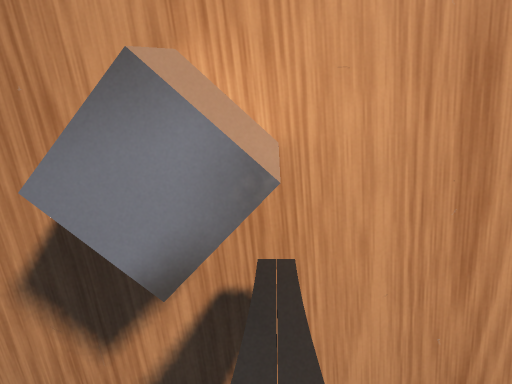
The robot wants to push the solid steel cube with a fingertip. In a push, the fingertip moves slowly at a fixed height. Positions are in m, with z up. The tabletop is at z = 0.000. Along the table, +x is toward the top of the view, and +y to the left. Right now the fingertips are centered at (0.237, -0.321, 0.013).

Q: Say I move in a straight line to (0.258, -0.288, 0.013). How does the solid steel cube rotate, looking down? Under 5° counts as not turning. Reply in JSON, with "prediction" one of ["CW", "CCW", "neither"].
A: {"prediction": "CW"}

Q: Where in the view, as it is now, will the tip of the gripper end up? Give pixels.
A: (166, 207)

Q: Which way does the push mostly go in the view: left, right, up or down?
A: left

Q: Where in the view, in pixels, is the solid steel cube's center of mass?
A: (170, 163)

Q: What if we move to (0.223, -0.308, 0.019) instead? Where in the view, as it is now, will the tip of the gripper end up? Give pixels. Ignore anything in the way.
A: (233, 322)

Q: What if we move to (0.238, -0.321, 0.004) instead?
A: (276, 255)

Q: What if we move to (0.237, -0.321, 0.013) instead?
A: (278, 274)
